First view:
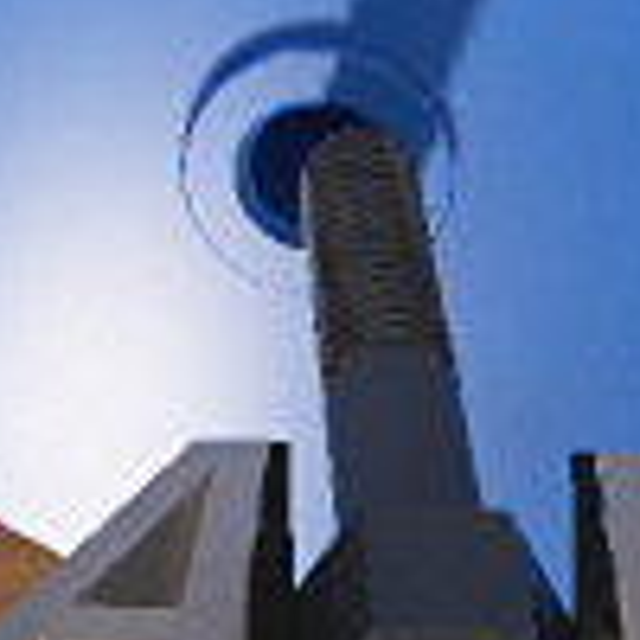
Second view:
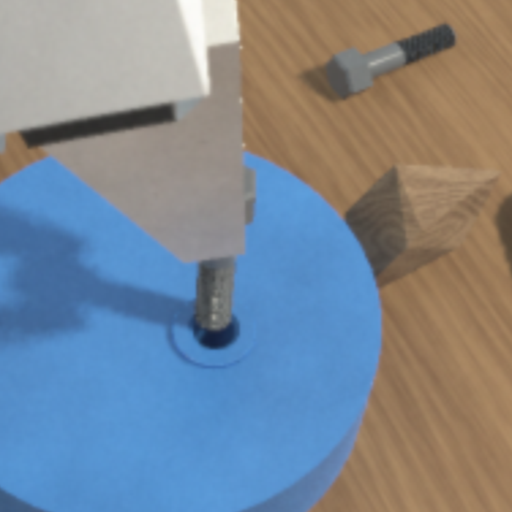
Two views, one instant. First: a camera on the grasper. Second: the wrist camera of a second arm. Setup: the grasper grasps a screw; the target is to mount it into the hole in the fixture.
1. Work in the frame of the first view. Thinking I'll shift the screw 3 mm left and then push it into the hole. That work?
Not yet. Tilt the screw's tail end 5 degrees left, pivoting on its tip. Then make that move, and slide it straight in.
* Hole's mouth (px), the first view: x=317, y=175
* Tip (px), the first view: x=358, y=178
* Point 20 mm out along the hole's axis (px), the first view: x=312, y=338
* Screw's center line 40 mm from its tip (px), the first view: x=418, y=578
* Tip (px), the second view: x=212, y=316
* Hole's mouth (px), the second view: x=214, y=328
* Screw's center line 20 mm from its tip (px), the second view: x=216, y=268
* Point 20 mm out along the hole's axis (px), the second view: x=215, y=286
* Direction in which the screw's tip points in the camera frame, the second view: [-0.01, 0.58, 0.82]
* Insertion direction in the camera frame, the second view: [0.03, 0.50, 0.87]
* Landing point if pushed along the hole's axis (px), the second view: x=212, y=317
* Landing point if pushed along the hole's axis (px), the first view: x=358, y=174
